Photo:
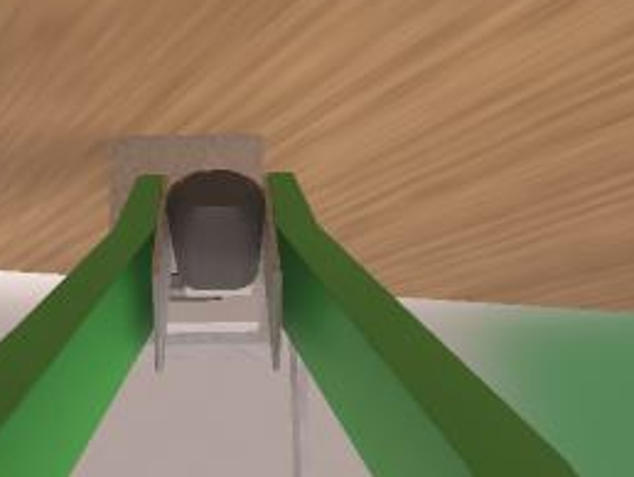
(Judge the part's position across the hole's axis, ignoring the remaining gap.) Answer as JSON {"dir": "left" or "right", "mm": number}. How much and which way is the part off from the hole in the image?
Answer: {"dir": "right", "mm": 5.9}

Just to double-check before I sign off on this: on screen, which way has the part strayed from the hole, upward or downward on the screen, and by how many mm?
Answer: Downward, 3.6 mm

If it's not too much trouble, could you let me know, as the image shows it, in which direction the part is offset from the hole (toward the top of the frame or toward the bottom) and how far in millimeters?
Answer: Toward the bottom of the frame, 3.6 mm

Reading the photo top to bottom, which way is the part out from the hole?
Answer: Toward the bottom

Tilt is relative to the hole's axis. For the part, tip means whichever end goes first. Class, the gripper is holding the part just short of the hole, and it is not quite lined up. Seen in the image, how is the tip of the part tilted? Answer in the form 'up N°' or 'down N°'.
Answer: down 4°

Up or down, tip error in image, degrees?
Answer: Down 4°
